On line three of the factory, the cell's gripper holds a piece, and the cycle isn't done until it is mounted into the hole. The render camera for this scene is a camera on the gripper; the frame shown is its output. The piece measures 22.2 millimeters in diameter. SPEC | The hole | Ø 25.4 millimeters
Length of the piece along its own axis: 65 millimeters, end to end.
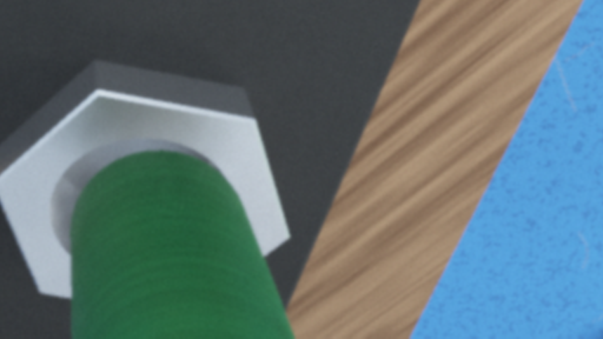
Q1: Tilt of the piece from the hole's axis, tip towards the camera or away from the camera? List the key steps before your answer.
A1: If it were straight, the piece would be seen about 45° from end-on
It's seen about 29° from end-on
Its tail end leans 45 - 29 = 16° towards the camera, so its tip points away from the camera
=> away
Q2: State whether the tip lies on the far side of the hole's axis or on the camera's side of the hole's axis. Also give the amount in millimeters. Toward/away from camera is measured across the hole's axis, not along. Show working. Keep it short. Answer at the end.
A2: Tip at [159, 234], hole at [141, 212]
Gap along the axis ≈ 10.8 mm
Pushed straight in, it lands at [150, 174]
Its miss has a component of 36.6 px towards the camera
Scale that way ≈ 5.76 px/mm
Offset = 36.6 / 5.76 = 6.4 mm
=> camera's side, 6.4 mm
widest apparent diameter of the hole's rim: 185 px
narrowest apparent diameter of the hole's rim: 142 px
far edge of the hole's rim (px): [151, 280]
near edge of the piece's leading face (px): [146, 150]
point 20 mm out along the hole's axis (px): [157, 334]
